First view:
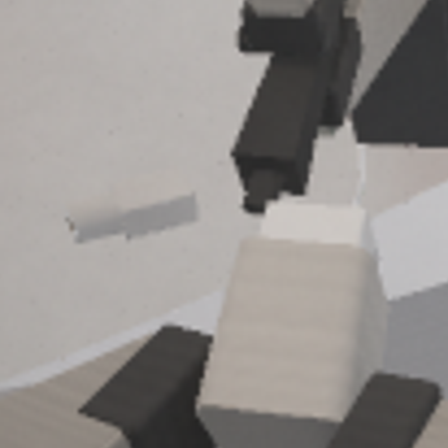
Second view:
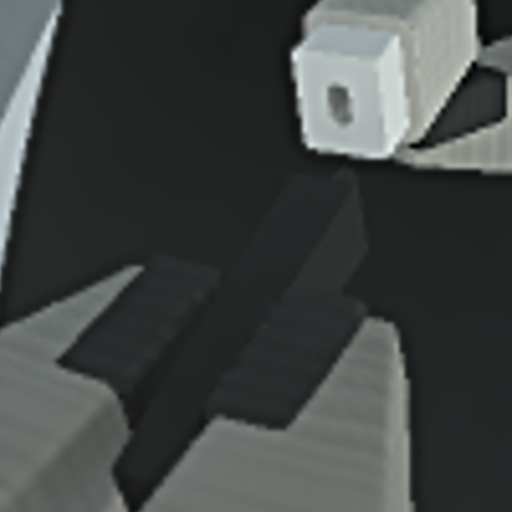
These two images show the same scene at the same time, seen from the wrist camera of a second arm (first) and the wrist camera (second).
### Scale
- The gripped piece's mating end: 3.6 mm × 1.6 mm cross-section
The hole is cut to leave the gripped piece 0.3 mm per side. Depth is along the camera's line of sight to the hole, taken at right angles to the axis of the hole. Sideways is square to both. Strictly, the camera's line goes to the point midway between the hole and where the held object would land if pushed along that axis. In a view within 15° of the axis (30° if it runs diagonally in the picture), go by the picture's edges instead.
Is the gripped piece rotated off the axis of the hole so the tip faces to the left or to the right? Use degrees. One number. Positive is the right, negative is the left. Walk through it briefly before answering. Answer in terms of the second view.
Tip at [348, 184]
30 mm back along its center line: [212, 397]
If it were straight, that would be at [194, 395]
The difference has a component of 15.0 px to the right
At about 15.82 px/mm, that's 15.0 / 15.82 = 0.9 mm
Its back end leans asin(0.9 / 30) = 2° that way, so its tip points to the left
Answer: -2

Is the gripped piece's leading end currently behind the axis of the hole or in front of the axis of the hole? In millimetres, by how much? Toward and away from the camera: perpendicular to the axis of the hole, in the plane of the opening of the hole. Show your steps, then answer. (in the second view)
The second view: tip at [348, 184], hole at [339, 105]
The first view: tip at [258, 210], hole at [324, 232]
Let g be the gap along the axis, d the offset away from the second view's camera, and s the offset to the right in the second view
s ≈ 4.7 mm
In the second view it looks 5.0 mm out along the axis: 0.6 g + 0.8 d - 0.03 s = 5.0
In the first view it looks 0.1 mm out along the axis: 0.78 g - 0.52 d + 0.34 s = 0.1
Solving: g = 1.6 mm, d = 5.2 mm
Answer: behind, 5.2 mm

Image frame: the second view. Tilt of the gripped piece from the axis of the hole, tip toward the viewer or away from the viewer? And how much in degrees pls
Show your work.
Tip at [348, 184]
30 mm back along its center line: [212, 397]
If it were straight, that would be at [194, 395]
The difference has a component of 8.5 px toward the viewer
At about 8.38 px/mm, that's 8.5 / 8.38 = 1.0 mm
Its back end leans asin(1.0 / 30) = 2° that way, so its tip points away from the viewer
Answer: away, 2°

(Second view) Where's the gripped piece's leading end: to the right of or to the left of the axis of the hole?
right
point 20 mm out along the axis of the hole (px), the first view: [355, 98]
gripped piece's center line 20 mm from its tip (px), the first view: [298, 75]
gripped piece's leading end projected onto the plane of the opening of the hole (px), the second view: [355, 175]
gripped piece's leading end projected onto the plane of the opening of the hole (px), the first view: [254, 222]
